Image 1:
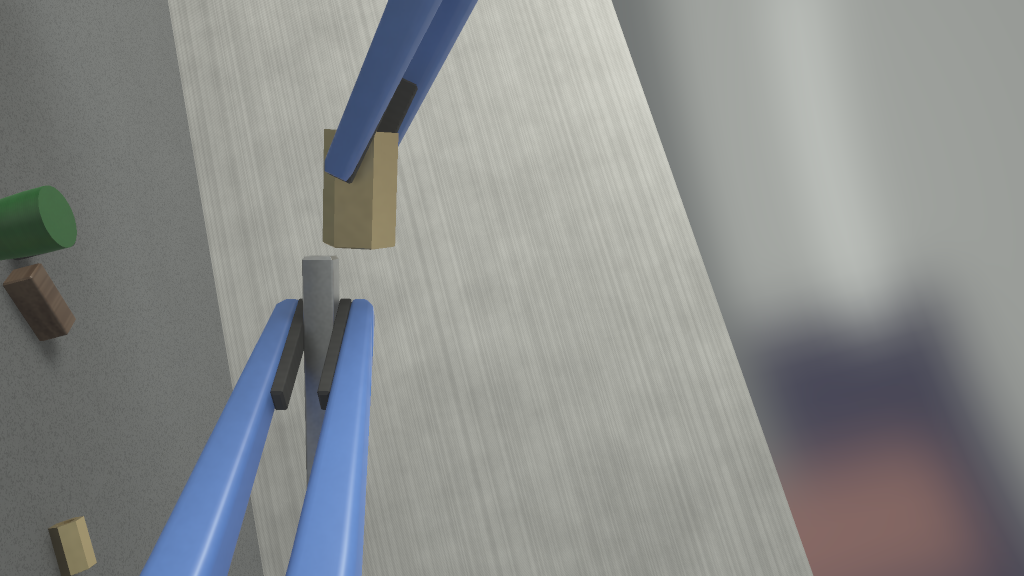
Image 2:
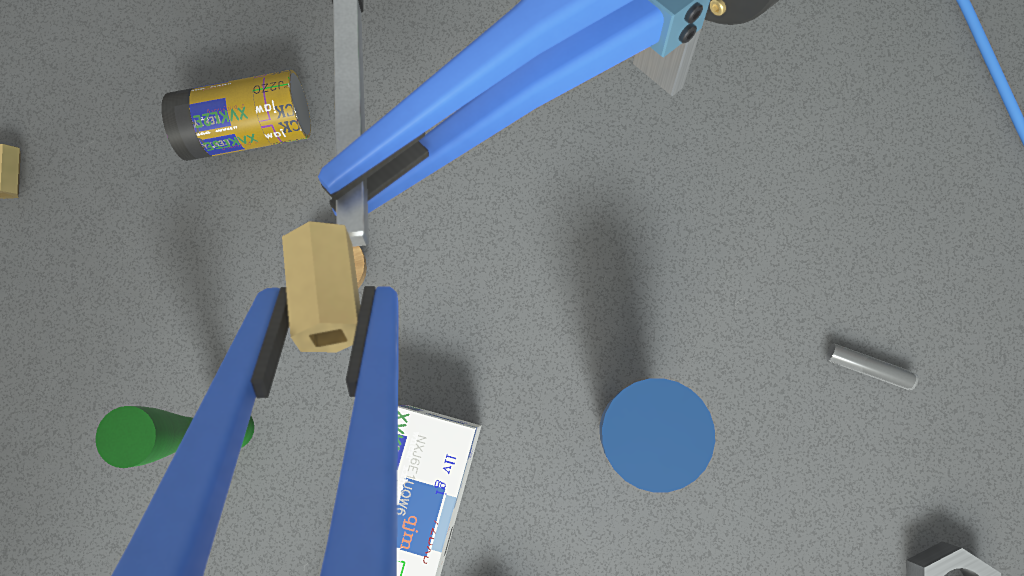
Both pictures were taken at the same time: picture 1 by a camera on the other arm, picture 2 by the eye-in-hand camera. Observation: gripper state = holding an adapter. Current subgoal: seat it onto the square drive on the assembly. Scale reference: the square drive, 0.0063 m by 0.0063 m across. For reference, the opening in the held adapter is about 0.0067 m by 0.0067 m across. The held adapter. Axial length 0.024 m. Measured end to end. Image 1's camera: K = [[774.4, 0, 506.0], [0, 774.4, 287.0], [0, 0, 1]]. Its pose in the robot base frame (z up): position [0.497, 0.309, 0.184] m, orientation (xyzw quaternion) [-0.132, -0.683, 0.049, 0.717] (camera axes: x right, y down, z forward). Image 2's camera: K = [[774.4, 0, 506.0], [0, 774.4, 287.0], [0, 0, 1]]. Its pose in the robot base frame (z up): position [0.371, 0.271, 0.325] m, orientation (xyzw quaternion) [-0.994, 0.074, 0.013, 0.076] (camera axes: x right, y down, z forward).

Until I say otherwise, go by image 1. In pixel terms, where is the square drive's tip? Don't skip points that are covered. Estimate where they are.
[320, 255]

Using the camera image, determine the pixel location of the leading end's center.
[358, 244]

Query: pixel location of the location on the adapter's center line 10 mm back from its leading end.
[359, 198]

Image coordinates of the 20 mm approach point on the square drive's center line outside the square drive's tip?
[318, 158]

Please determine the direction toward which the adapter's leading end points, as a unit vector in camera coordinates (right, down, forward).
[-0.06, 0.98, 0.18]

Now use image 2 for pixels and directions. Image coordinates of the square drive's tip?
[353, 241]

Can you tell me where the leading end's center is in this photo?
[317, 239]

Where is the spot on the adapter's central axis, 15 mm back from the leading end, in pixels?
[324, 299]

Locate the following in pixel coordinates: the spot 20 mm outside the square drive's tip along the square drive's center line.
[355, 323]

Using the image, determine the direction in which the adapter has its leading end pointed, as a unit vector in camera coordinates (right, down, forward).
[-0.20, -0.87, 0.44]

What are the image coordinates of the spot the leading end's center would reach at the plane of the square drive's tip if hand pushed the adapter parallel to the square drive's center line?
[317, 230]

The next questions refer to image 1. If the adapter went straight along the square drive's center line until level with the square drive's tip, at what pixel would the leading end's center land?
[359, 254]

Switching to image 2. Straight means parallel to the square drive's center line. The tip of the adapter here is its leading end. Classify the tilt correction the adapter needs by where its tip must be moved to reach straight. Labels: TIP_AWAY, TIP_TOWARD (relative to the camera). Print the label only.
TIP_TOWARD

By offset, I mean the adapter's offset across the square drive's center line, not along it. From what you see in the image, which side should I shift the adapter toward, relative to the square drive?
The right

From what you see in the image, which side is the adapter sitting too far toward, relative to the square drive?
The left

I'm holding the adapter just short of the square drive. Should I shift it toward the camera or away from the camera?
I should shift it away from the camera.

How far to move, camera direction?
5.2 mm away from the camera.

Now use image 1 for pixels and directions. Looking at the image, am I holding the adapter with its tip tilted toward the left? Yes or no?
Yes

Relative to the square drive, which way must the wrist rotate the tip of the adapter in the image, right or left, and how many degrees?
Right, 2 degrees

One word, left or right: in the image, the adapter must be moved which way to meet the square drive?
left

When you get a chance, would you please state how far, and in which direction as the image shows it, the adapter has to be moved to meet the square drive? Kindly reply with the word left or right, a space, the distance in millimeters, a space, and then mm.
left 7.9 mm
